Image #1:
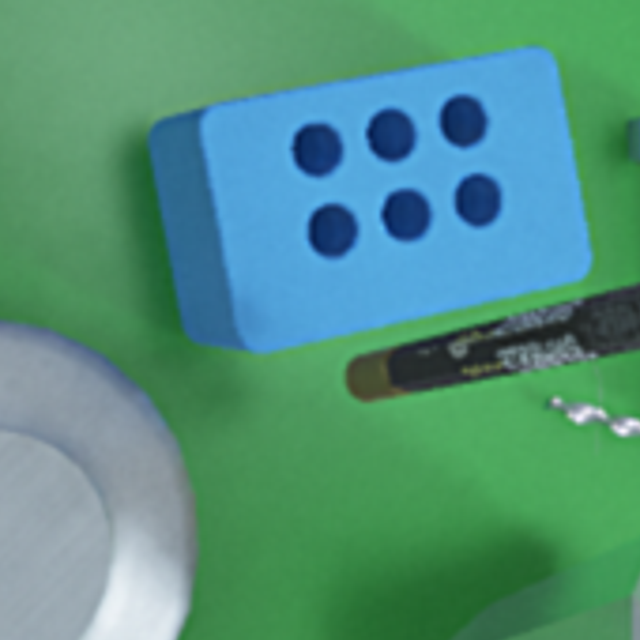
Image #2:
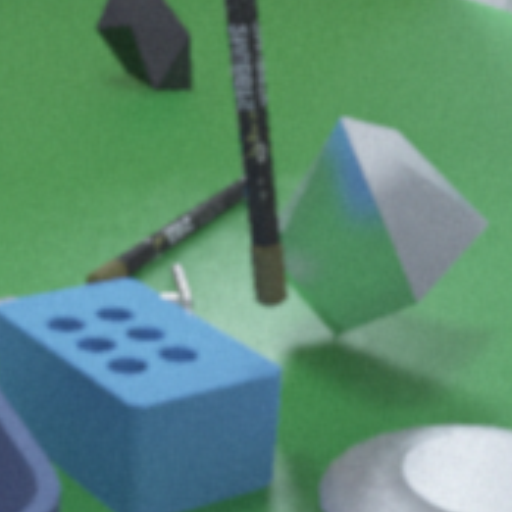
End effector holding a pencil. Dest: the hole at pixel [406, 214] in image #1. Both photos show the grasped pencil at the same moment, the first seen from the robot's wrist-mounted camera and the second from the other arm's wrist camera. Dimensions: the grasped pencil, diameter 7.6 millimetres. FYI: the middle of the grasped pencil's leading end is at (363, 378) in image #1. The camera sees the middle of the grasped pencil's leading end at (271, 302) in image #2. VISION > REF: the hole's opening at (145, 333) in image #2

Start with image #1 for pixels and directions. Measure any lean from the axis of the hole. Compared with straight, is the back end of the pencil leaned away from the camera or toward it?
Away from the camera
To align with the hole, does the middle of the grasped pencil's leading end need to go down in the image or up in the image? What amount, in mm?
Up, 26 mm
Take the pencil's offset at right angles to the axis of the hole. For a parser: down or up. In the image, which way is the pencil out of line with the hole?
down
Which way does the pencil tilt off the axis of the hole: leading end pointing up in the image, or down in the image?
Down
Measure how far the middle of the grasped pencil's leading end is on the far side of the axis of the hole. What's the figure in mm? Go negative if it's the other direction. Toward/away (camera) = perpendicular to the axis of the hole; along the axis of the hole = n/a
-11
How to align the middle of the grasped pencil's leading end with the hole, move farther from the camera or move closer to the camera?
Farther
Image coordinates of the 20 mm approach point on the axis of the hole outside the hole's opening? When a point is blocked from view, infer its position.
(464, 211)
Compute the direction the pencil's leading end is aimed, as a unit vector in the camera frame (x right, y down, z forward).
[-0.35, 0.20, 0.92]
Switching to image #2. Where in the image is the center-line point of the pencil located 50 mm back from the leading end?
(249, 83)
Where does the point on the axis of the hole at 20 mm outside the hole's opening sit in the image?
(148, 249)
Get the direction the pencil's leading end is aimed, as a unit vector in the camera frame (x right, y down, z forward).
[0.10, 0.88, 0.46]
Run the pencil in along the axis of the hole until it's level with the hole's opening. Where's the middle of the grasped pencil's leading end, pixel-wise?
(268, 340)
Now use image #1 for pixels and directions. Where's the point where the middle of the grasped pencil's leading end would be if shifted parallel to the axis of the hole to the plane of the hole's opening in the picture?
(339, 374)
